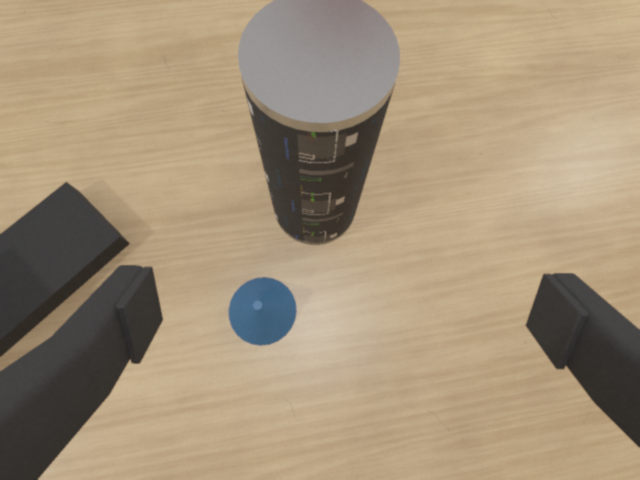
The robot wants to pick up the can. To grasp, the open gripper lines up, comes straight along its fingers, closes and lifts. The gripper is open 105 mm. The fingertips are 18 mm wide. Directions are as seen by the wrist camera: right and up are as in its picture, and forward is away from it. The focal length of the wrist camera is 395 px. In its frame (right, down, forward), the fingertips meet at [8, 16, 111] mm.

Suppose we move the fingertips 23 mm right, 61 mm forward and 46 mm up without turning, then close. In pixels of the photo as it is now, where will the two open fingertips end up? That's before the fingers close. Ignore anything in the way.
[269, 168] and [510, 173]

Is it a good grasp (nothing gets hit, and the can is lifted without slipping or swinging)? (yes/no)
no
